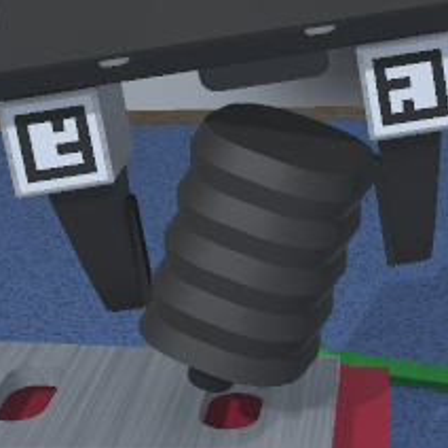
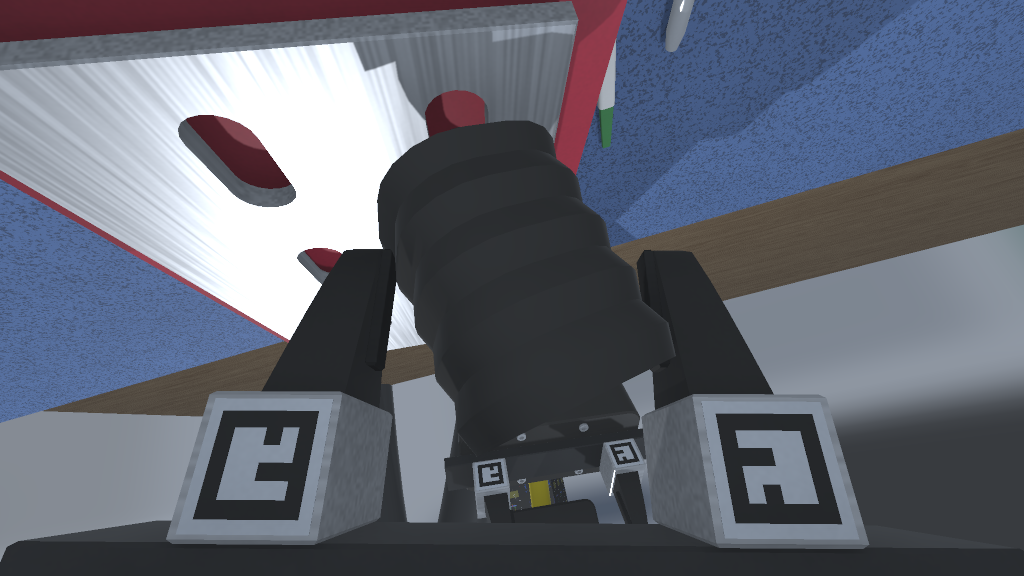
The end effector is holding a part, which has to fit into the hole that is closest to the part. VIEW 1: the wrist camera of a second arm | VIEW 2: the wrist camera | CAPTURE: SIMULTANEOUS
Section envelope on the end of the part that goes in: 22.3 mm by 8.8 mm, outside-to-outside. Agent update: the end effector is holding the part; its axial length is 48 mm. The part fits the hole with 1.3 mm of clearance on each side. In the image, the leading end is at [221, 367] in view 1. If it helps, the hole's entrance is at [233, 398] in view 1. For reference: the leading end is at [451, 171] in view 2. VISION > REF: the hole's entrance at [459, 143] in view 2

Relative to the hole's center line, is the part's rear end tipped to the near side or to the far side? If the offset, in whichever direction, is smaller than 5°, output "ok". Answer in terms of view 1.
ok
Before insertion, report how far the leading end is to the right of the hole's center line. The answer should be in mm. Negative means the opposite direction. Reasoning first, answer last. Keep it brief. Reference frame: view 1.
Leading end at [221, 367], hole at [233, 398]
Gap along the axis ≈ 6.3 mm
Pushed straight in, it lands at [221, 398]
Its miss has a component of 12.8 px left
Scale that way ≈ 5.26 px/mm
Offset = 12.8 / 5.26 = 2.4 mm
Answer: -2.4
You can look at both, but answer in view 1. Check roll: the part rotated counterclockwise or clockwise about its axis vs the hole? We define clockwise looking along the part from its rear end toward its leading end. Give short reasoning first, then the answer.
Across its leading end, its midline runs from [201, 359] to [241, 375]
Matched to the hole, that would run from [200, 361] to [242, 373]
So it's rolled about 13° clockwise
Answer: Clockwise
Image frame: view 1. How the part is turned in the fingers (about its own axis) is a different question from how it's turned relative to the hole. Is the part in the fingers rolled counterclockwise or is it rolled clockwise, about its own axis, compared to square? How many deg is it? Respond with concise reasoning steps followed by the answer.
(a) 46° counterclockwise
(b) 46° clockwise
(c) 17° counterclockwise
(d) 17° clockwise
Across its leading end, its midline runs from [201, 359] to [241, 375]
Square in the fingers, that would run from [200, 362] to [242, 373]
So it's rolled about 17° clockwise
Answer: d
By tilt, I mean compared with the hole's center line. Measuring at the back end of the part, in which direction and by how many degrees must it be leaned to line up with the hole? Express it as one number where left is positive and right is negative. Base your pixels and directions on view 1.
+14°
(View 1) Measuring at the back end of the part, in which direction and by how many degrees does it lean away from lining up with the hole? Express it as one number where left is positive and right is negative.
-14°
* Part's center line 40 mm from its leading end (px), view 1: [280, 176]
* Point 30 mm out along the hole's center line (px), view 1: [237, 250]
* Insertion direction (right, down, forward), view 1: [-0.06, 0.98, 0.21]
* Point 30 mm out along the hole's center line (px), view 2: [485, 282]
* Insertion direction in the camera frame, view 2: [-0.19, -0.91, 0.37]
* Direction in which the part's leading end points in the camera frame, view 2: [-0.43, -0.85, 0.31]
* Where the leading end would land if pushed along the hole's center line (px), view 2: [447, 145]
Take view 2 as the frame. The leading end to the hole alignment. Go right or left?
Right
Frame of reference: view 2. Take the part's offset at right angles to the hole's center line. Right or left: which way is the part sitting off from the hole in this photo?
left
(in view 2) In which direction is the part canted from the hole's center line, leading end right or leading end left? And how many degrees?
Left, 15°
